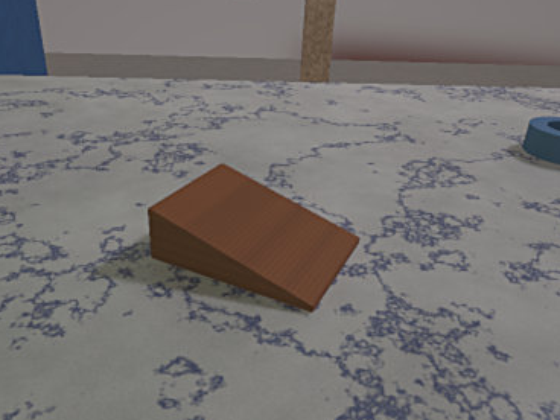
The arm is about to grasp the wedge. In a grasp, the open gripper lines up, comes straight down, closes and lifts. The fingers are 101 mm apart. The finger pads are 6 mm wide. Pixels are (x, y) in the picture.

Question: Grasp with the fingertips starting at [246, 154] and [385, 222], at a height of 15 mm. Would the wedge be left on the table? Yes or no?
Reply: Yes
